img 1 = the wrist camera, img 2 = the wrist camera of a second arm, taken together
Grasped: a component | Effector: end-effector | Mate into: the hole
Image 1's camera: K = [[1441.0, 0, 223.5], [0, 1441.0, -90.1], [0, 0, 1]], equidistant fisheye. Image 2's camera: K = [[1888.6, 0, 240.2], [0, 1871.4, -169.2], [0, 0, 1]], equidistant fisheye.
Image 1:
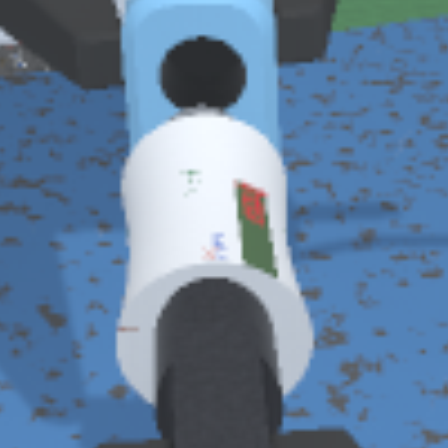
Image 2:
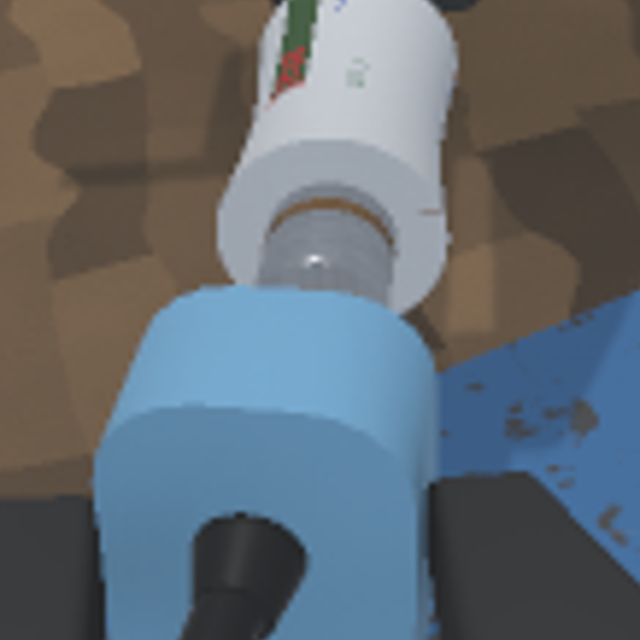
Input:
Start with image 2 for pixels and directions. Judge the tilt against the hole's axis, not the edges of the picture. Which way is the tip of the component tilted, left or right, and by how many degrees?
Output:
Right, 3 degrees
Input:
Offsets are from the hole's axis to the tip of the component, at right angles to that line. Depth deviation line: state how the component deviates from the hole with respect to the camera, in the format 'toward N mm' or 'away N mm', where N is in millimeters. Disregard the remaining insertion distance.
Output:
away 1.6 mm
